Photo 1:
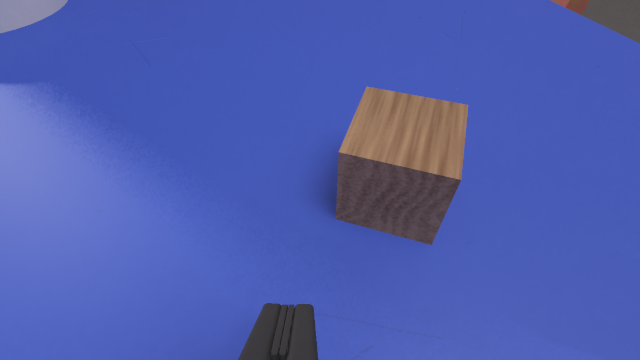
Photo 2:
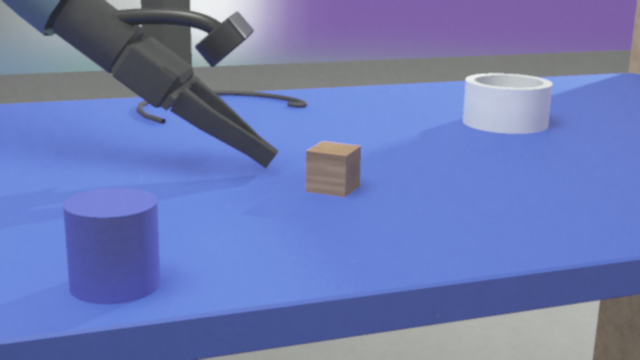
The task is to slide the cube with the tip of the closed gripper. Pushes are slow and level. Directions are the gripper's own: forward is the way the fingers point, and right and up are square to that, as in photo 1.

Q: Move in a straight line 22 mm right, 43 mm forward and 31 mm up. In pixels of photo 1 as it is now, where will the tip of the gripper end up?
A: (362, 182)

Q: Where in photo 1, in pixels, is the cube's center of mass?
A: (398, 165)

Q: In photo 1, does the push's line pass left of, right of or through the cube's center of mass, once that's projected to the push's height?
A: Left of it

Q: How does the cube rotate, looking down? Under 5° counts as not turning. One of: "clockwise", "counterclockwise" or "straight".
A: clockwise

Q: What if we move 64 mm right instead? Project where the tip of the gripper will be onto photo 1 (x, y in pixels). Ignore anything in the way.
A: (532, 338)
